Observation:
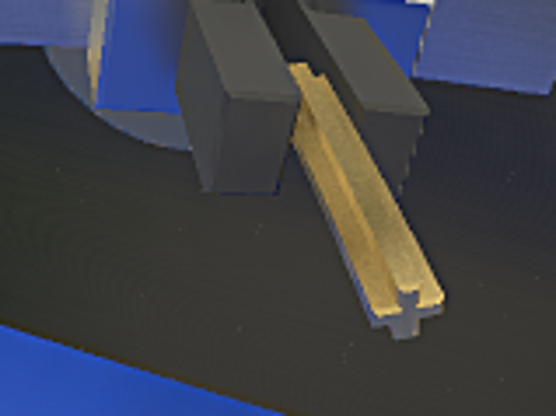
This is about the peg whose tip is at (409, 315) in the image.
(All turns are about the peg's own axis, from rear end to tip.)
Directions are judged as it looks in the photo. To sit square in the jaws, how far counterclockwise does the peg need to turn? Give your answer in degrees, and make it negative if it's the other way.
-17
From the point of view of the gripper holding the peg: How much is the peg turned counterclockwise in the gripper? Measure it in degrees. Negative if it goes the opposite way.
-17
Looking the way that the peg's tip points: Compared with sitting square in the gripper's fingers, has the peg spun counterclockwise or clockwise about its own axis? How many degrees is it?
17° clockwise
